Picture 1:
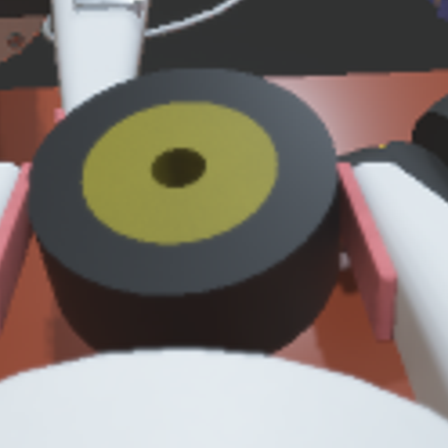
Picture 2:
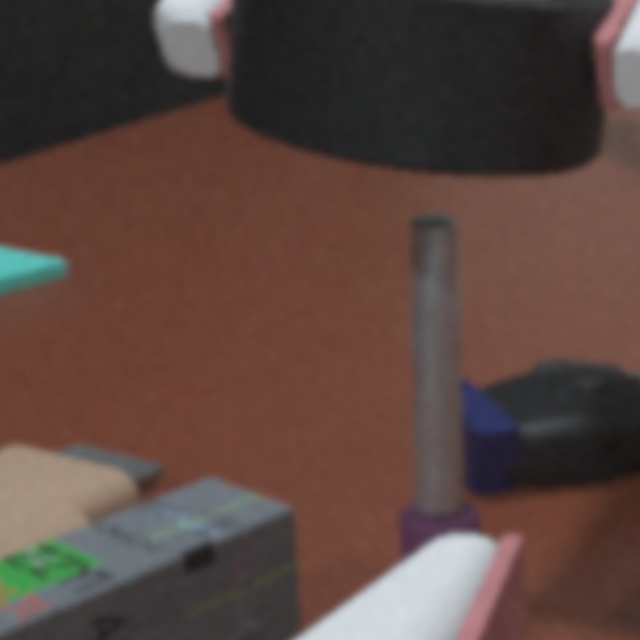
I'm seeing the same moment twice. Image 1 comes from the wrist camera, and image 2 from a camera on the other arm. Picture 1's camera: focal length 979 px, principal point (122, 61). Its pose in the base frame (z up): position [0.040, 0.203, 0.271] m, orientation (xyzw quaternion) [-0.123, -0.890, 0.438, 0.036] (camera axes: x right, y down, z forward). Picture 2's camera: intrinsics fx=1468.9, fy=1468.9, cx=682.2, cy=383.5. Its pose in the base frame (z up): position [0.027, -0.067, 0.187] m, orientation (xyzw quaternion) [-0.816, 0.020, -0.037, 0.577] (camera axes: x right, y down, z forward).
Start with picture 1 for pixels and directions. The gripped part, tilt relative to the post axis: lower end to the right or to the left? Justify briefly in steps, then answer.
Lower end at (193, 253)
10 mm back along its center line: (185, 208)
If it were straight, that would be at (193, 207)
The difference has a component of 8.0 px to the left
At about 6.92 px/mm, that's 8.0 / 6.92 = 1.2 mm
Its top leans asin(1.2 / 10) = 7° that way, so its lower end points to the right
Final answer: right
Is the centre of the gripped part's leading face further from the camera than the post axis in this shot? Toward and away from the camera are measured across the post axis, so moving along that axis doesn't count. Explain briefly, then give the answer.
Picture 1: lower end at (193, 253), post at (214, 372)
Picture 2: lower end at (417, 132), post at (434, 216)
Let g be the gap along the axis, d the offset away from picture 1's camera, and s the offset to the right in picture 1
s ≈ -3.3 mm
In picture 1 it looks 16.9 mm out along the axis: 0.57 g + 0.82 d + 0.02 s = 16.9
In picture 2 it looks 9.9 mm out along the axis: 0.97 g - 0.21 d + 0.09 s = 9.9
Solving: g = 13.0 mm, d = 11.6 mm
Final answer: yes
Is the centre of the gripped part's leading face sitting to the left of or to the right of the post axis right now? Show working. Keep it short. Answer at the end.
Lower end at (193, 253), post at (214, 372)
Gap along the axis ≈ 13.0 mm
Pushed straight on, it lands at (193, 307)
Its miss has a component of 21.3 px to the left
Scale that way ≈ 6.5 px/mm
Offset = 21.3 / 6.5 = 3.3 mm
Final answer: left
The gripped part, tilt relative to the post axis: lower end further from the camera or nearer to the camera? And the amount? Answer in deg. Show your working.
If it were straight, the gripped part would be seen about 41° from end-on
It's seen about 40° from end-on
Its top leans 41 - 40 = 1° nearer to the camera, so its lower end points further from the camera
Final answer: 1 deg further
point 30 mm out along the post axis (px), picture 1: (217, 236)
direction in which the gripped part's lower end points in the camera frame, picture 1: [0.16, 0.77, 0.61]
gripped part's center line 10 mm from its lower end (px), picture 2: (425, 47)
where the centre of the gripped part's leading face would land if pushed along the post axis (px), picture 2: (420, 238)
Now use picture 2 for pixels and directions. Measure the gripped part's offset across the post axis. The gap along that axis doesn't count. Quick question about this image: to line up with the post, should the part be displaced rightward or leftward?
It should be displaced rightward.
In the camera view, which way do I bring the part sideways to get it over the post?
To the right
